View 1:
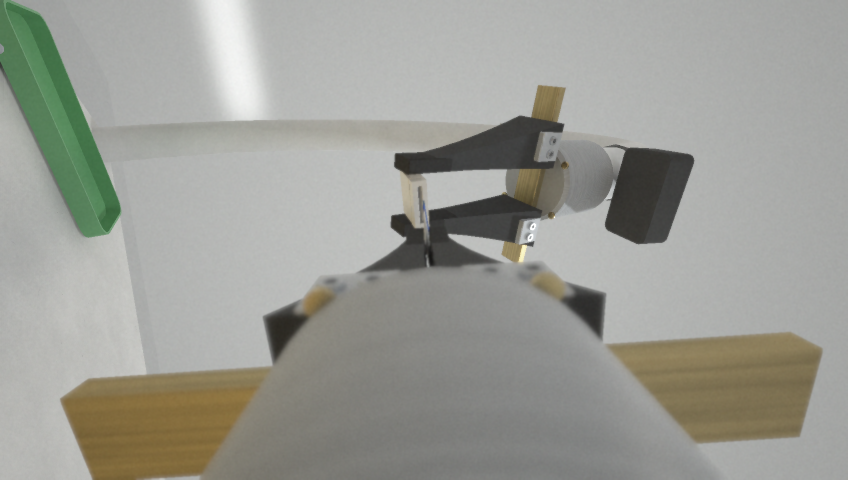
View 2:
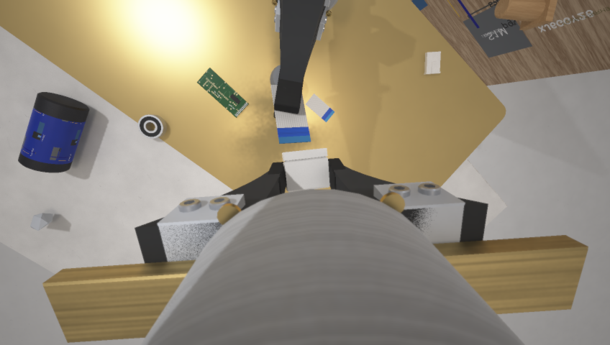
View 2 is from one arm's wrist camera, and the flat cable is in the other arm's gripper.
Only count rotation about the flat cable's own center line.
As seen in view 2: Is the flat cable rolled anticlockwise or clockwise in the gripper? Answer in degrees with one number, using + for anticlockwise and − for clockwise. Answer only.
-5
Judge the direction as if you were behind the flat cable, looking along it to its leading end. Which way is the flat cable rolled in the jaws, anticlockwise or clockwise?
Anticlockwise
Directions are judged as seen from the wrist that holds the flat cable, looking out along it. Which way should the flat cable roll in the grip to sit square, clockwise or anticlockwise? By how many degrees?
Clockwise, 5°
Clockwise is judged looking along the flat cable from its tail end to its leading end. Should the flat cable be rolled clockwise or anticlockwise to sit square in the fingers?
Clockwise
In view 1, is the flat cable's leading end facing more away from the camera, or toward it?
Away
